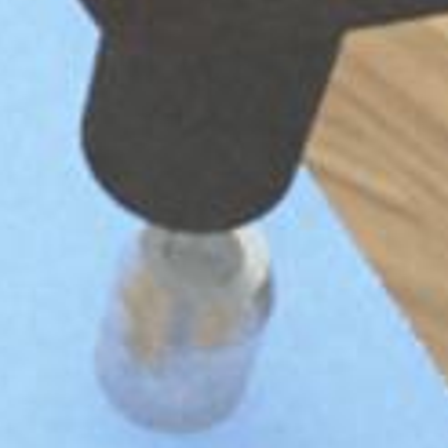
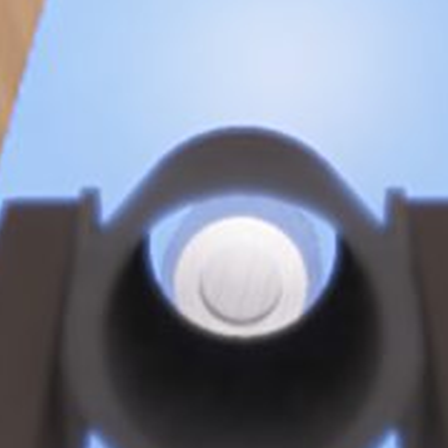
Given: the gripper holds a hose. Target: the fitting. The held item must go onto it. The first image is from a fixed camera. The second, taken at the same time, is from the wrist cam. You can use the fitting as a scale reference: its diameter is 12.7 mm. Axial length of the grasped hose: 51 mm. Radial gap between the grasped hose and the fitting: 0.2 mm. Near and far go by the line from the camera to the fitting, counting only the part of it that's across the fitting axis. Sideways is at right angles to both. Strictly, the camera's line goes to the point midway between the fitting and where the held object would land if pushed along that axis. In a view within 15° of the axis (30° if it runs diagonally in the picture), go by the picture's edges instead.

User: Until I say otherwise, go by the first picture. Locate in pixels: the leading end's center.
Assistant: [188, 143]

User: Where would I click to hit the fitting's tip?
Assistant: [203, 252]

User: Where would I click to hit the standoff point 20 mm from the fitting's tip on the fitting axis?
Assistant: [244, 113]

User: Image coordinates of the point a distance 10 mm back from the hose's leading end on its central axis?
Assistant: [210, 68]

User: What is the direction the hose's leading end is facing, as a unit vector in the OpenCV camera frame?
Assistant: [0.04, 0.58, 0.81]

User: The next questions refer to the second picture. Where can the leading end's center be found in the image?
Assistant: [242, 242]

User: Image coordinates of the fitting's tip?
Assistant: [240, 284]

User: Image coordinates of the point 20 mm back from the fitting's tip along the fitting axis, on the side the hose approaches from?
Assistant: [233, 317]

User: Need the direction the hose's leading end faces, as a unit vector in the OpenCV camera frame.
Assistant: [0.00, -0.04, 1.00]

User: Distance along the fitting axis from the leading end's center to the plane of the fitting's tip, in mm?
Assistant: 10.5 mm

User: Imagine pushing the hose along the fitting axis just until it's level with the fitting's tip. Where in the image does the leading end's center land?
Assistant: [245, 230]

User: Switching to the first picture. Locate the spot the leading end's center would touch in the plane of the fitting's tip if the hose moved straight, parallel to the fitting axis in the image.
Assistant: [169, 215]

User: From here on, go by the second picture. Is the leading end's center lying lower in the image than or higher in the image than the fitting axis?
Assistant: Higher

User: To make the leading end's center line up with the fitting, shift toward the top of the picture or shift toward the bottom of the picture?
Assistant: Down

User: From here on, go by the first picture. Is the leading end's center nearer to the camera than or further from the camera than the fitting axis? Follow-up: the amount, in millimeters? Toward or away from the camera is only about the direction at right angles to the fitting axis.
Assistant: Further, 2.5 mm

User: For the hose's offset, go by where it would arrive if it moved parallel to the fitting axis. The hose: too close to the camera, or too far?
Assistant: Too far
